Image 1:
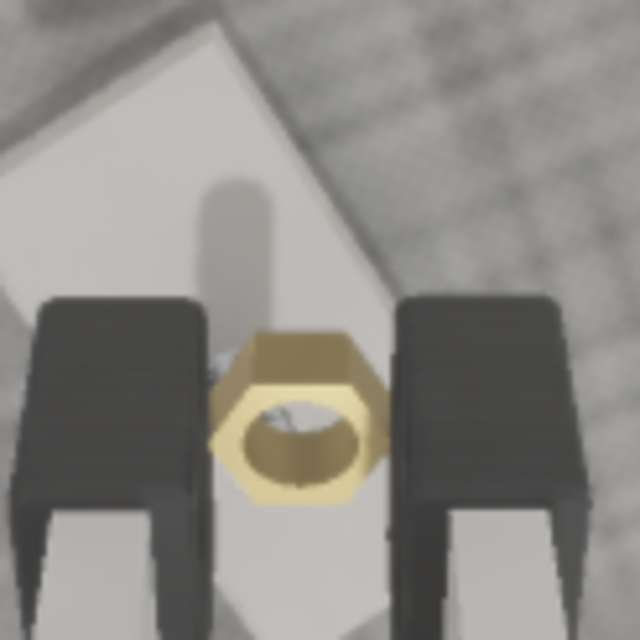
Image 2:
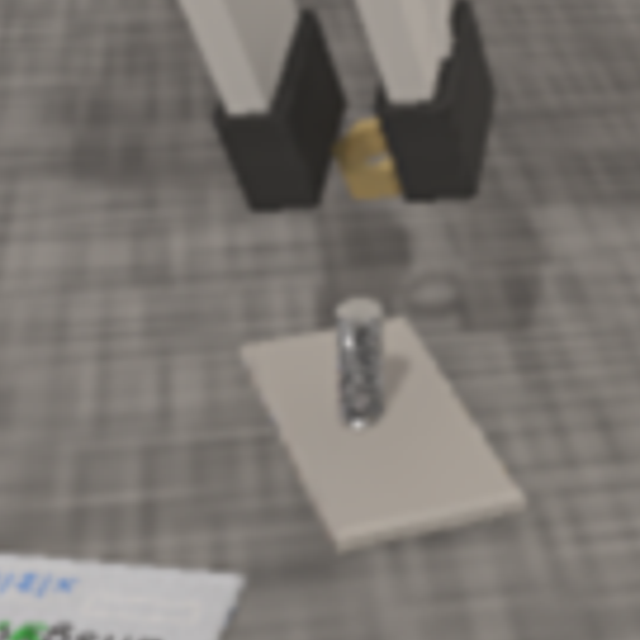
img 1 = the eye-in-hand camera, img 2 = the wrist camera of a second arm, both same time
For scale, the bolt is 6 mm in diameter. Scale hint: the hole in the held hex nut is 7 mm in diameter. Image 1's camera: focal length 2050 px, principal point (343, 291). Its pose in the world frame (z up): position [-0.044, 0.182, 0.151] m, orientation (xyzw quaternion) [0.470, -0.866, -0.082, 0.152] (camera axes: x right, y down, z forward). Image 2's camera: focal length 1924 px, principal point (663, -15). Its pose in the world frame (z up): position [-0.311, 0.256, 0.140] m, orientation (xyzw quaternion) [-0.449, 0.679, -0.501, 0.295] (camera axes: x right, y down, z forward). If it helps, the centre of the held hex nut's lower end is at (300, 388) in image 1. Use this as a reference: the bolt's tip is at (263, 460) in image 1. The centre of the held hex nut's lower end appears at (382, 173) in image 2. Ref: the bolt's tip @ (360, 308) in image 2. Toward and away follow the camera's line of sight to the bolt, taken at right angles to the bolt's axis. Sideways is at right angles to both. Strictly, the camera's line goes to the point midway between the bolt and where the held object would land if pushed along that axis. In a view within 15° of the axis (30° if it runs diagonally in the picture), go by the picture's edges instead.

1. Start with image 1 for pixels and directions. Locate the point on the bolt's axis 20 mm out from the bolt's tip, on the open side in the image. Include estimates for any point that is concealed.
(313, 579)
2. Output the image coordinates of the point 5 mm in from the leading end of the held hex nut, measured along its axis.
(300, 444)
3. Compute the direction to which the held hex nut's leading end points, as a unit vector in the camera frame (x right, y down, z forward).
[-0.02, -0.62, 0.78]
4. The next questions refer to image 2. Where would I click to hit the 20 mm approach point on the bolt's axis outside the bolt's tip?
(359, 165)
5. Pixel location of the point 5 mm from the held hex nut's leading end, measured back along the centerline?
(372, 145)
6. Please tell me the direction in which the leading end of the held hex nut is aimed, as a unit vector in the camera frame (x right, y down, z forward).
[0.15, 0.76, 0.63]
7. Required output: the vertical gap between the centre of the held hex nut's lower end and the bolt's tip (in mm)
14.4 mm
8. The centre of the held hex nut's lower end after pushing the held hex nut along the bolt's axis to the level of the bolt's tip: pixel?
(382, 272)
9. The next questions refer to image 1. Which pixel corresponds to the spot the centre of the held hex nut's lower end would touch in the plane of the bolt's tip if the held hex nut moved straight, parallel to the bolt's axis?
(265, 319)
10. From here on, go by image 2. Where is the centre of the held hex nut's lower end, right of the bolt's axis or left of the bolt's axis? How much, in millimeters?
Right, 2.8 mm
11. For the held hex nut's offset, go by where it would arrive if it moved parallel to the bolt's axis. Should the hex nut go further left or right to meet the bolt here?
left
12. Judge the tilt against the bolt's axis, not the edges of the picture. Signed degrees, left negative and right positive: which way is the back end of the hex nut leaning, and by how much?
-14°
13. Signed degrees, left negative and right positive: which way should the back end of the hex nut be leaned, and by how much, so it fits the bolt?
+14°
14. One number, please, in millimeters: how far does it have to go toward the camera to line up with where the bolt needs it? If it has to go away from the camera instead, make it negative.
+9.9 mm
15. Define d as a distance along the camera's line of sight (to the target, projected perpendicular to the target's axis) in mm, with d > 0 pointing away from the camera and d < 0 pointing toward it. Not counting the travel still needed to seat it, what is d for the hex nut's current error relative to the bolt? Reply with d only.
9.9
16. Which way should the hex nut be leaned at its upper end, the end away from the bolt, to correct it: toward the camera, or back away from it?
Back away from it
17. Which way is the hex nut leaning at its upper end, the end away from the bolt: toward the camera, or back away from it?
Toward the camera
